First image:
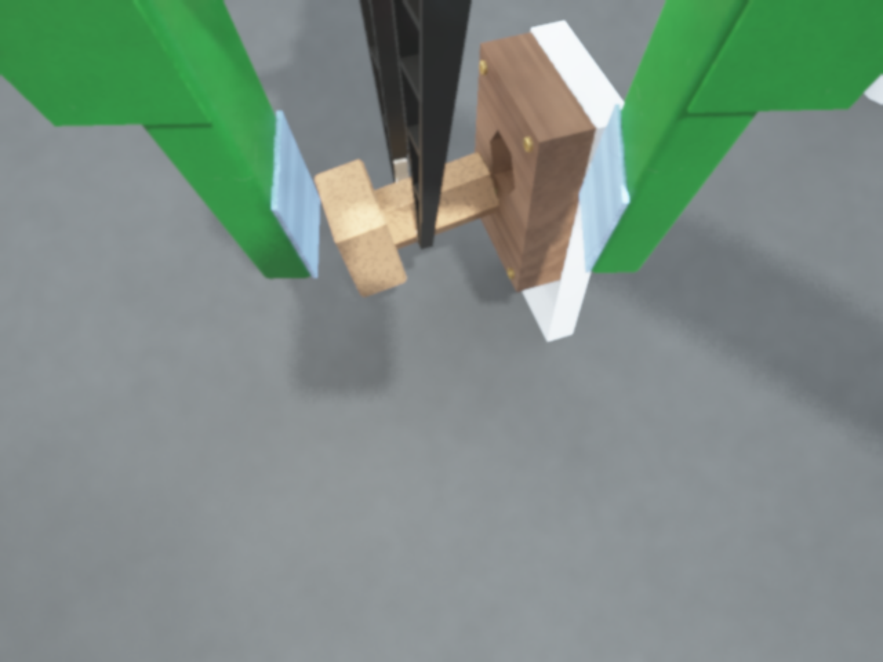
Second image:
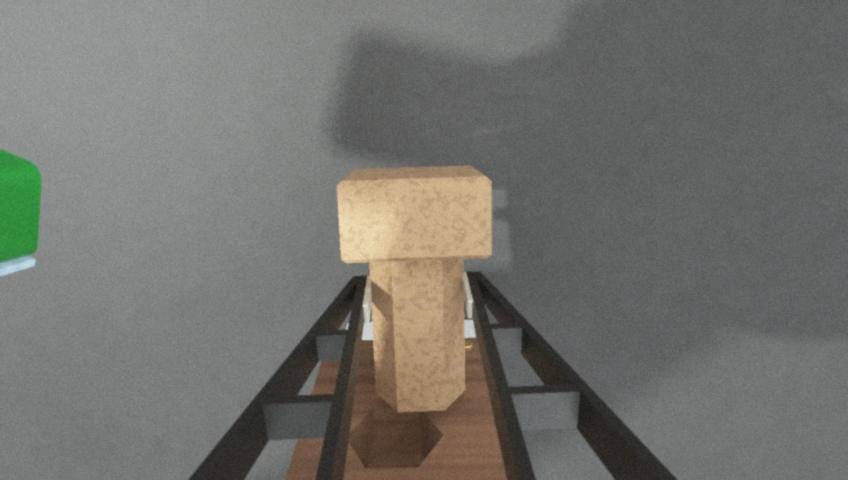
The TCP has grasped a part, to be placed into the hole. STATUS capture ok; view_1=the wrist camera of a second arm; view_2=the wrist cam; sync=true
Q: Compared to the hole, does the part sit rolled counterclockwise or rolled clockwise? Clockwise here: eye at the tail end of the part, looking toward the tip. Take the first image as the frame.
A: Counterclockwise

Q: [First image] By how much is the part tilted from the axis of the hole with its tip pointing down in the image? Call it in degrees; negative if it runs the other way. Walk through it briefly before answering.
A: Tip at (488,182)
50 mm back along its center line: (361,229)
If it were straight, that would be at (357,215)
The difference has a component of 15.1 px down in the image
At about 2.81 px/mm, that's 15.1 / 2.81 = 5.4 mm
Its tail end leans asin(5.4 / 50) = 6° that way, so its tip points up in the image
=> -6

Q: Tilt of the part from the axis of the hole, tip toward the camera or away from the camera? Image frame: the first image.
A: Toward

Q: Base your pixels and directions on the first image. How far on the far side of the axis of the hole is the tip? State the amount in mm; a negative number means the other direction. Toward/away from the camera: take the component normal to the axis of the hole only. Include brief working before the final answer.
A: The first image: tip at (488,182), hole at (502,164)
The second image: tip at (420,393), hole at (394,436)
Let g be the gap along the axis, d the offset away from the first image's camera, and s the offset downward in the first image
s ≈ 4.9 mm
In the first image it looks 6.2 mm out along the axis: 0.95 g + 0.31 d = 6.2
In the second image it looks 7.8 mm across the axis (right is positive): 0.74 d - 0.67 s = 7.8
Solving: g = 1.6 mm, d = 15.0 mm
=> 15.0
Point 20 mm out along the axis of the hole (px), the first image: (447,177)
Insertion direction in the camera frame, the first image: [0.95, -0.27, 0.17]
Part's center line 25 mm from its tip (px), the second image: (417,304)
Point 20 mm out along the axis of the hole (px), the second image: (390,366)
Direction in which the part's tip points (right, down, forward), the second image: [0.03, 0.98, 0.21]
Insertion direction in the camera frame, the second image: [0.03, 0.93, 0.36]
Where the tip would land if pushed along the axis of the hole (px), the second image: (420,399)
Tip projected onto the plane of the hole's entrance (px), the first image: (493,181)
